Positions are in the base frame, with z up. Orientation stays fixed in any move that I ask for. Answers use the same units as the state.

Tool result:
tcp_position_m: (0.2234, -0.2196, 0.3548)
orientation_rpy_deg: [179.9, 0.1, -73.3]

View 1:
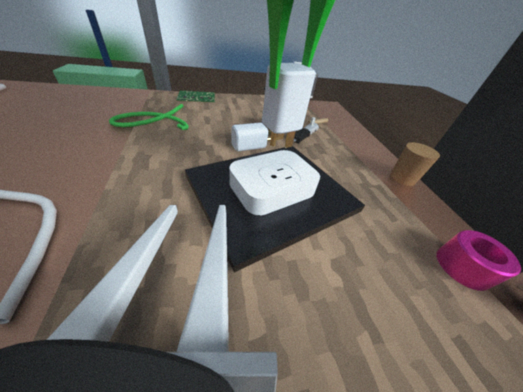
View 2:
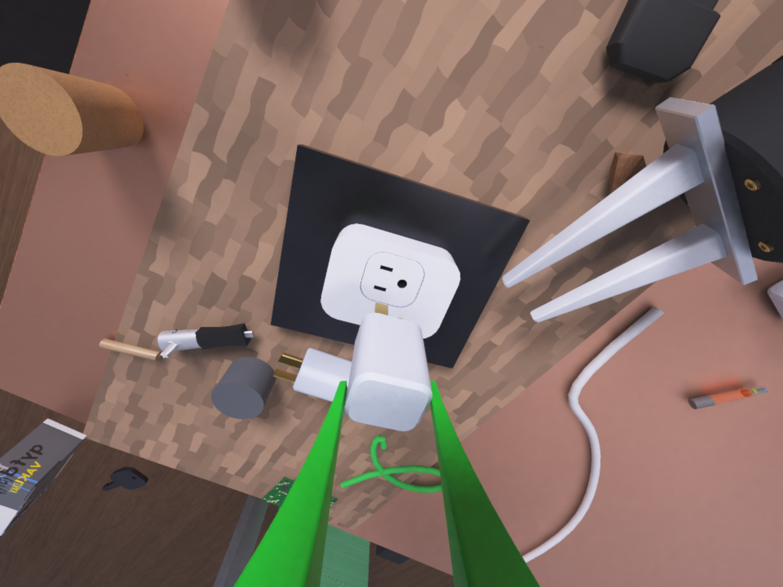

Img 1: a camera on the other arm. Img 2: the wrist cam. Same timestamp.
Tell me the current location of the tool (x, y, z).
(0.2234, -0.2196, 0.3548)
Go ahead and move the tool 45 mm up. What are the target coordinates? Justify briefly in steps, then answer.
Now at (0.2234, -0.2196, 0.3548)
Move by (0.0000, 0.0000, 0.0450)
x: 0.2234 + 0.0000 = 0.2234
y: -0.2196 + 0.0000 = -0.2196
z: 0.3548 + 0.0450 = 0.3998
Answer: (0.2234, -0.2196, 0.3998)
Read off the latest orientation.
[179.9, 0.1, -73.3]
